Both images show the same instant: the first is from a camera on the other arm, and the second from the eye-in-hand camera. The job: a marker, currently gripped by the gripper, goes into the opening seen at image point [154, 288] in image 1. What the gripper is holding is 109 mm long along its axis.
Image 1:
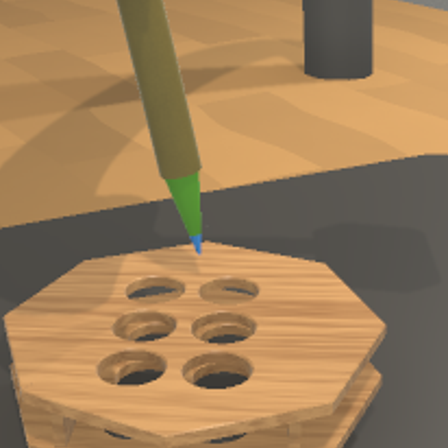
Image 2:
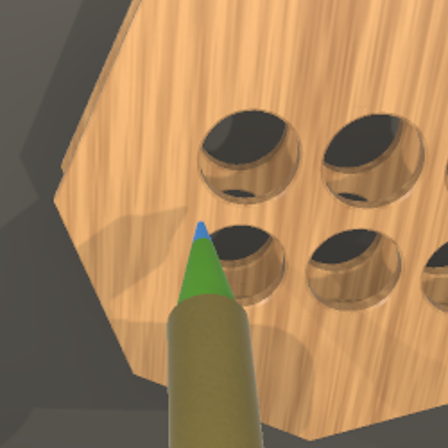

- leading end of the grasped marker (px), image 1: (199, 253)
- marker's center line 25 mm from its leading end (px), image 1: (182, 176)
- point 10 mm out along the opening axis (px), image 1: (153, 258)
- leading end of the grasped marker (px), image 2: (200, 223)
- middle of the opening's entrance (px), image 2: (238, 268)
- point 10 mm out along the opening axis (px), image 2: (243, 295)
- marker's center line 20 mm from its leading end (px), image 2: (205, 297)
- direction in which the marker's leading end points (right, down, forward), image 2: [0.04, -0.66, 0.75]
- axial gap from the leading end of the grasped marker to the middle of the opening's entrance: 8 mm
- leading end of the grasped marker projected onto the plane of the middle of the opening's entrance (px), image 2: (198, 205)
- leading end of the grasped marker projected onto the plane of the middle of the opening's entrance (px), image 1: (200, 276)
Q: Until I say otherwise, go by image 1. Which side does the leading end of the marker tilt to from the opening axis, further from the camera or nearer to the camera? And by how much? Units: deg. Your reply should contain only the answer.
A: 1 degree nearer
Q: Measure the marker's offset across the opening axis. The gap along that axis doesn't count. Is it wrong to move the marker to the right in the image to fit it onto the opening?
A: Yes
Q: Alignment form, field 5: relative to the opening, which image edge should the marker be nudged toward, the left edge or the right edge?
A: Left edge
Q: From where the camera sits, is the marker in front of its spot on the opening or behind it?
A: behind
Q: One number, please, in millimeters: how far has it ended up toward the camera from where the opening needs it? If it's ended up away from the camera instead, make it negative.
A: -7 mm
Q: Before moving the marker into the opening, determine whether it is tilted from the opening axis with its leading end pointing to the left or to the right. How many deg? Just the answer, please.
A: 10 degrees right
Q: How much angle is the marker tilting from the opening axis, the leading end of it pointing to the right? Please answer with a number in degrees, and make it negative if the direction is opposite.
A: 10
